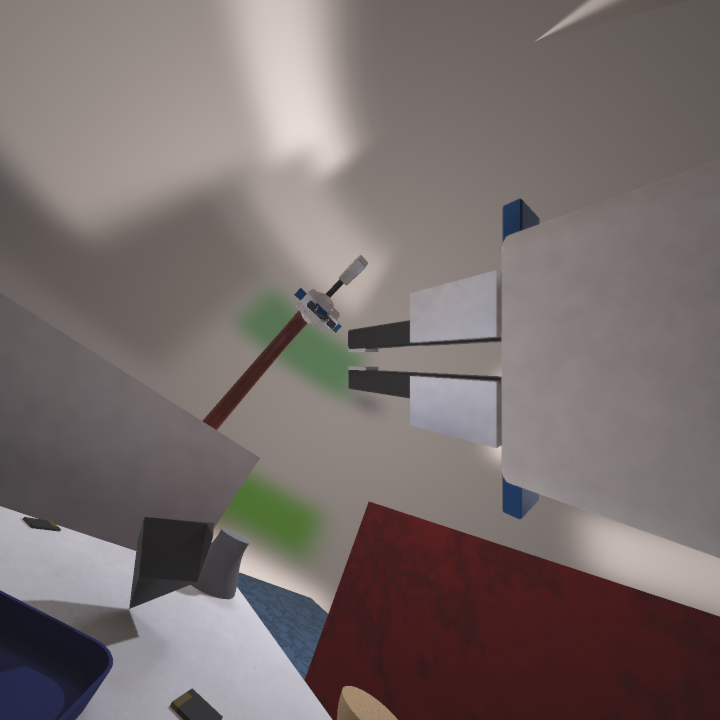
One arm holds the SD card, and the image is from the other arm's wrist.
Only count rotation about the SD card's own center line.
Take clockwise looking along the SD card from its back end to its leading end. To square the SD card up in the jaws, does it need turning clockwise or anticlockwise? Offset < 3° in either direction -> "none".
Anticlockwise

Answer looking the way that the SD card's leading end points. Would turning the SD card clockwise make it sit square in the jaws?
No

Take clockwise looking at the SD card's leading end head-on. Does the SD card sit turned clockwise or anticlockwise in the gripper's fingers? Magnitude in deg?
Anticlockwise, 21.5°

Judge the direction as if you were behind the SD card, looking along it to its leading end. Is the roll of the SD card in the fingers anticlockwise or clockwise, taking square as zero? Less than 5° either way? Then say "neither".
Clockwise
